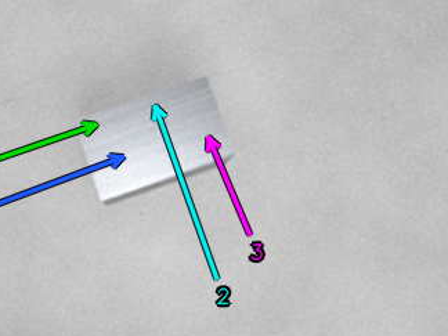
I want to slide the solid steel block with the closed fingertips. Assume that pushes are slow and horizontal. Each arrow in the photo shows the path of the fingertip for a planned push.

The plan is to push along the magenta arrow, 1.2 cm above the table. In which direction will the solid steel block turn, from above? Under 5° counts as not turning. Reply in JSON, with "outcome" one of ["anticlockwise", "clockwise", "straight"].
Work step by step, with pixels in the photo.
The push goes from (249, 233) to (208, 138).
In the photo, it goes mostly up.
The center of mass is at (154, 144).
The push's line passes right of the center of mass.
Pushing up, right of the center of mass, turns it counterclockwise.
Answer: {"outcome": "anticlockwise"}
